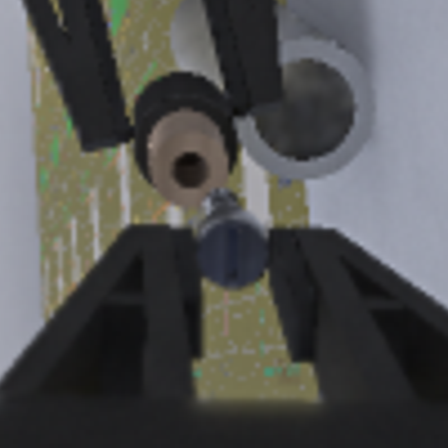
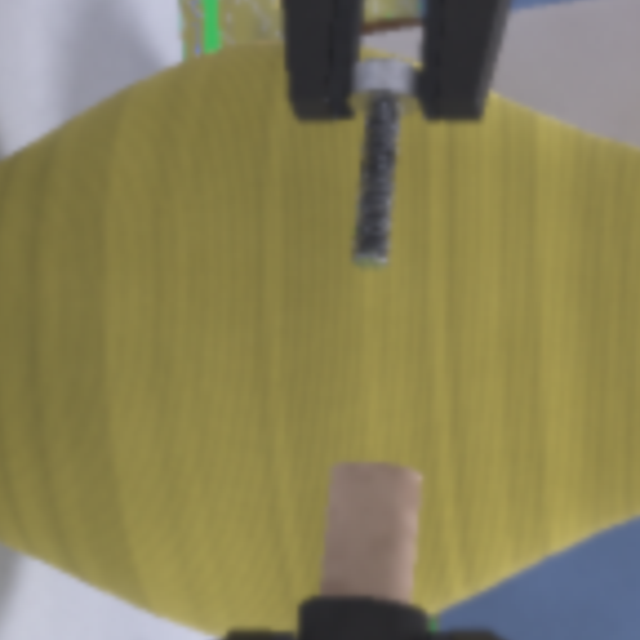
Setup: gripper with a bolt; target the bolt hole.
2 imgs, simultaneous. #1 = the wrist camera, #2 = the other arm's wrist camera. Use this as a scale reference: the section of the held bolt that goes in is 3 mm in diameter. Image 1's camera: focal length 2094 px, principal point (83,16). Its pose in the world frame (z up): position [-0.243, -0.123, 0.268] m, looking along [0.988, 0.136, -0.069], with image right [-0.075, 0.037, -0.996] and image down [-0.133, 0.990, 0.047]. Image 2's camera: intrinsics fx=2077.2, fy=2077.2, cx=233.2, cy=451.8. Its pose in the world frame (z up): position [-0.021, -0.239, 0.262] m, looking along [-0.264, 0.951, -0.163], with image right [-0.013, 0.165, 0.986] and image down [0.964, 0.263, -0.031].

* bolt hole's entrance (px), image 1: (190,170)
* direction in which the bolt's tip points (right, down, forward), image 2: [-0.10, 0.97, -0.24]
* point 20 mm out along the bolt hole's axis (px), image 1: (199,223)
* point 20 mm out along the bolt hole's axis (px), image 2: (397,231)
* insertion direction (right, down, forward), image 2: [-0.10, 0.96, -0.25]
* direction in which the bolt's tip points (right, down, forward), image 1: [0.01, -0.13, 0.99]
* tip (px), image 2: (369,263)
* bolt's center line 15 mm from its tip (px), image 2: (384,89)
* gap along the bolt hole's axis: 16.9 mm
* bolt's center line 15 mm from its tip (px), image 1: (231,249)
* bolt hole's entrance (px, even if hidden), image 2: (376,473)
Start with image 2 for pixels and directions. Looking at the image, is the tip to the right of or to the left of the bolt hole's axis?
left
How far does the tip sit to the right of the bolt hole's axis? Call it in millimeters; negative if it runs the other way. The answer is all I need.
-2.0
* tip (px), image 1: (221,204)
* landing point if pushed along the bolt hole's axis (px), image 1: (211,161)
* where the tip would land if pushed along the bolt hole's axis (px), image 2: (350,469)
